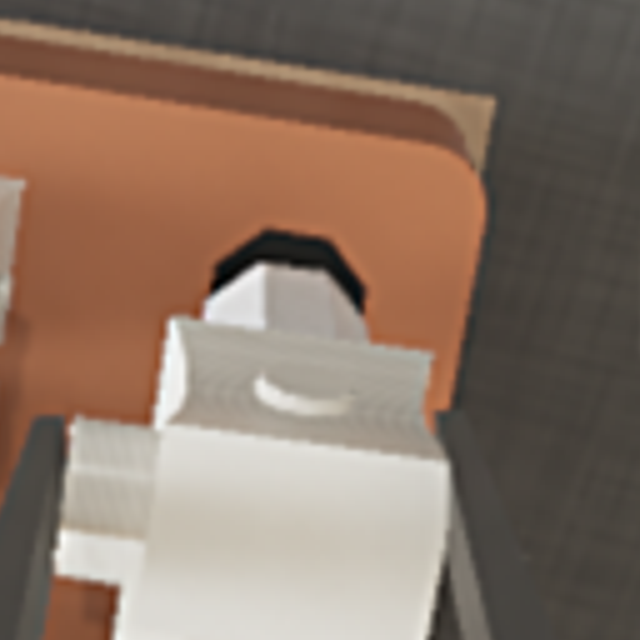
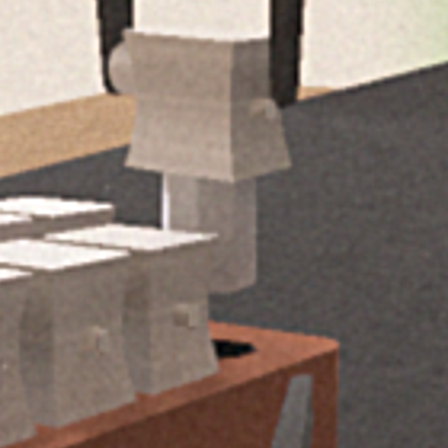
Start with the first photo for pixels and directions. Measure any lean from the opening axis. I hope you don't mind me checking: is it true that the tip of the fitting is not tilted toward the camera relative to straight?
No
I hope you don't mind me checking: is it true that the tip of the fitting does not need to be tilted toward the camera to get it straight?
Yes
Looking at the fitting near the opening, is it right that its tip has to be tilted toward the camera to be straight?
No
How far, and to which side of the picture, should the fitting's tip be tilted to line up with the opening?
3.2° to the right
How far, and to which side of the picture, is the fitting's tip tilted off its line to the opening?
3.2° to the left
